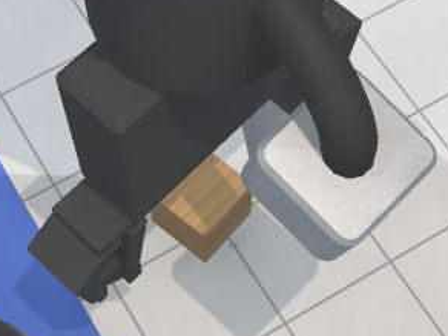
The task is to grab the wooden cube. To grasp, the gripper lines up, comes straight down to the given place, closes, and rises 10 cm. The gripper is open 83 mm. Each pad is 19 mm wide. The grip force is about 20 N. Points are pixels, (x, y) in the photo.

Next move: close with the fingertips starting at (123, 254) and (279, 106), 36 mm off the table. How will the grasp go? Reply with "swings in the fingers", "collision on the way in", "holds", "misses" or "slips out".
misses
